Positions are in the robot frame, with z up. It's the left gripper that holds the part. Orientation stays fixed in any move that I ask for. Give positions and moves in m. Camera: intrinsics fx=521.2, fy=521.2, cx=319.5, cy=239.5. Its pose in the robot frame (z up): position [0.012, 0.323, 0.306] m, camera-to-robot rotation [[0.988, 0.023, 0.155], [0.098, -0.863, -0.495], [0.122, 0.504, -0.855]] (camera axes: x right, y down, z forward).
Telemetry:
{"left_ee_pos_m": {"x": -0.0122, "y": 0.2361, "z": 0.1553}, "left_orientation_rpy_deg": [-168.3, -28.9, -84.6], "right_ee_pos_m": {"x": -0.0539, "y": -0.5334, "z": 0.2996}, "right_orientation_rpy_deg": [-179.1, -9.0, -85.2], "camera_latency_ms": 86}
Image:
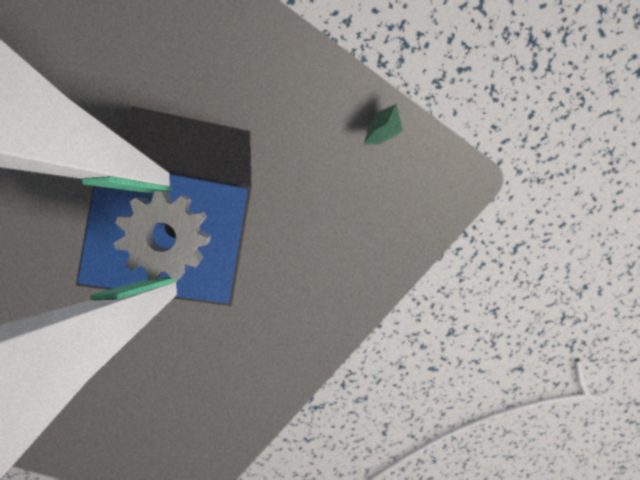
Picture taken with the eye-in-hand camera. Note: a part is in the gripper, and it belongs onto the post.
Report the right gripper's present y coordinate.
-0.5334
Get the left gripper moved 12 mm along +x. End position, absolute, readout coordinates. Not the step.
{"x": -0.0002, "y": 0.2361, "z": 0.1553}
